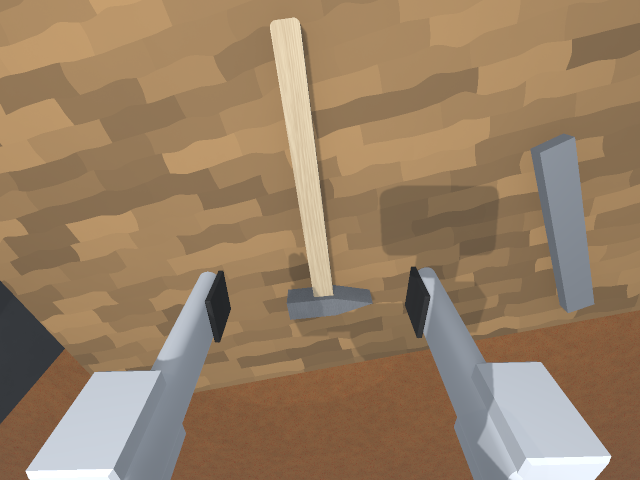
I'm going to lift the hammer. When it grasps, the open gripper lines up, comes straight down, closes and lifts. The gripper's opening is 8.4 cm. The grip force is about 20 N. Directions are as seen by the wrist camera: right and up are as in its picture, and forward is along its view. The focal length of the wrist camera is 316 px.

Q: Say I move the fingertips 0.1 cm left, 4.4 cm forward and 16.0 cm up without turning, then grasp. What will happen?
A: It swings in the fingers, since they grip too far from its center of mass.

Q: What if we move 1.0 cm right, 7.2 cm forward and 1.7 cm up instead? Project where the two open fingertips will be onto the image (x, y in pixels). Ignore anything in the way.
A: (272, 249) and (392, 246)

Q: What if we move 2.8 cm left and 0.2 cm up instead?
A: (167, 284) and (347, 281)

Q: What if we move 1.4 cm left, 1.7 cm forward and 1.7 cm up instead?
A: (210, 251) and (372, 248)

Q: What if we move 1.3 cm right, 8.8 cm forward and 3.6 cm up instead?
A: (278, 223) and (391, 221)

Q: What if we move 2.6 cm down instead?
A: (227, 344) and (407, 340)

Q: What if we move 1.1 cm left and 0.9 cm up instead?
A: (204, 270) and (384, 267)

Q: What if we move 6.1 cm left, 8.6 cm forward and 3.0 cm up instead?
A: (179, 231) and (293, 229)

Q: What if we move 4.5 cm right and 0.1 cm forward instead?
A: (323, 289) and (500, 285)
